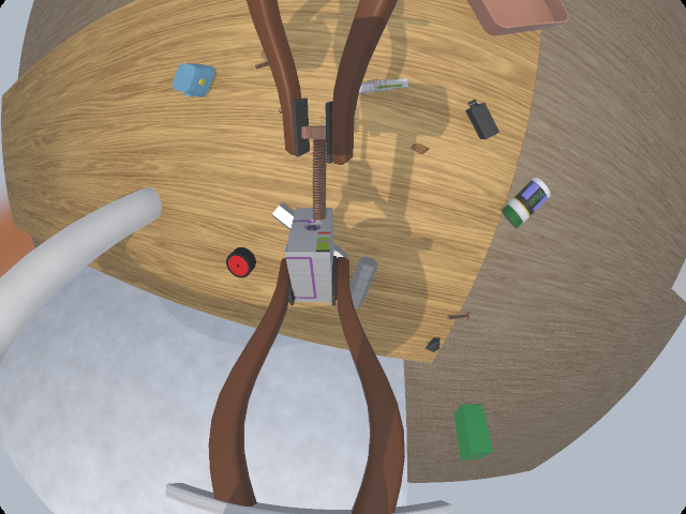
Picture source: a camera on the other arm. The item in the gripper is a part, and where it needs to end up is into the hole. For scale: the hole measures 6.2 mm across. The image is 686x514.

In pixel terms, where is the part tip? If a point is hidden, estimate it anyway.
(319,218)

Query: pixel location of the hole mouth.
(313,224)

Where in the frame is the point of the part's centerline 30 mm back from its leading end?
(319,150)

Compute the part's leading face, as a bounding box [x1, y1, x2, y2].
[312, 215, 325, 220]

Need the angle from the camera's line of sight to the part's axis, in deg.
67.4 deg

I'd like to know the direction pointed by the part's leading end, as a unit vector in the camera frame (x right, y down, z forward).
[-0.04, 0.86, 0.51]

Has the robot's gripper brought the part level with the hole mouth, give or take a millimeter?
Yes

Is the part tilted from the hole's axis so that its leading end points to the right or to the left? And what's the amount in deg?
Left, 3.6 deg

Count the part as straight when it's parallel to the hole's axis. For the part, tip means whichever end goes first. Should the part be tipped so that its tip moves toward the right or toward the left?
Its tip should move toward the right.

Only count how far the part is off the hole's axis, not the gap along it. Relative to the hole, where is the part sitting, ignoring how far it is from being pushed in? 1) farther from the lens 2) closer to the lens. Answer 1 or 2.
1

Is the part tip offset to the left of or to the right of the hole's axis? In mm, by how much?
Right, 2.8 mm

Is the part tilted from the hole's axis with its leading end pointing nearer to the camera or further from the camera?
Nearer
